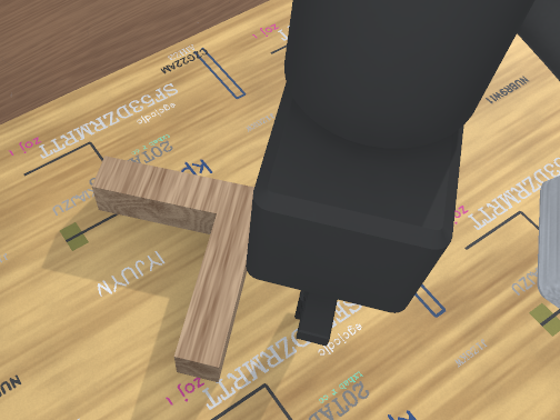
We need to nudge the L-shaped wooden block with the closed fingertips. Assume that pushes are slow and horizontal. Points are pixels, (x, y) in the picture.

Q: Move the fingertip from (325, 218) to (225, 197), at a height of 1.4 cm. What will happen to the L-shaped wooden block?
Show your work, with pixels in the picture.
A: In the picture, it goes mostly left.
The center of mass is at (196, 242).
The push's line passes above the center of mass.
Pushing left, above the center of mass, turns it counterclockwise.
Answer: It slides, and turns counterclockwise by about 20° (seen from above).
